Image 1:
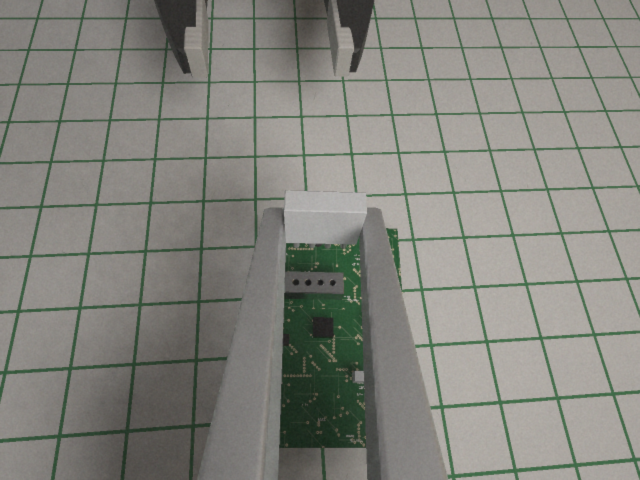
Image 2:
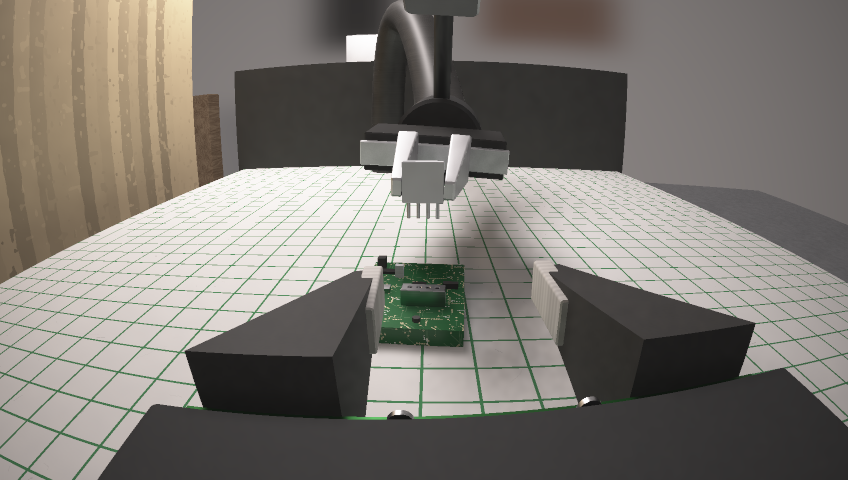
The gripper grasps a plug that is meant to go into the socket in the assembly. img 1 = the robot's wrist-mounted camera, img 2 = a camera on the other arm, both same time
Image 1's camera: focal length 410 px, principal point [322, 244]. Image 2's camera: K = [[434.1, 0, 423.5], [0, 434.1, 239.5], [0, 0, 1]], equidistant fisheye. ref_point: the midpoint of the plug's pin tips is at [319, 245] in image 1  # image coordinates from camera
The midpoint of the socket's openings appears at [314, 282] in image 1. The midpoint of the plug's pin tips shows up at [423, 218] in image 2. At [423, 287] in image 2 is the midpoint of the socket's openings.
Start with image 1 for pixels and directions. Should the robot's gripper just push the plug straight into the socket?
Yes. It's lined up and straight, so guide it straight in.
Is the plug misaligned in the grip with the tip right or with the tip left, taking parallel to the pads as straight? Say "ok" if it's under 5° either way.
ok
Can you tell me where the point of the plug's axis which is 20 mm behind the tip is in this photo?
[323, 218]
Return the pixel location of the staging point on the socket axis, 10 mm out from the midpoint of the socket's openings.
[315, 274]
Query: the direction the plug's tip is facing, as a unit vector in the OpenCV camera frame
[-0.06, 0.38, 0.92]
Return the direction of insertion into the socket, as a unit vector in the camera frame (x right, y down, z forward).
[-0.06, 0.39, 0.92]
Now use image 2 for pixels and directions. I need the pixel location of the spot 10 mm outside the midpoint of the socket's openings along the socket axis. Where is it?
[423, 270]
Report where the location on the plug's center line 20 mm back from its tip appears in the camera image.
[423, 180]
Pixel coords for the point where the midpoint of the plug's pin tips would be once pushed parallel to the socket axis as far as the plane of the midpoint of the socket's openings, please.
[422, 287]
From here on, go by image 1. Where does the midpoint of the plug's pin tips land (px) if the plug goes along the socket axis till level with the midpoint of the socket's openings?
[315, 282]
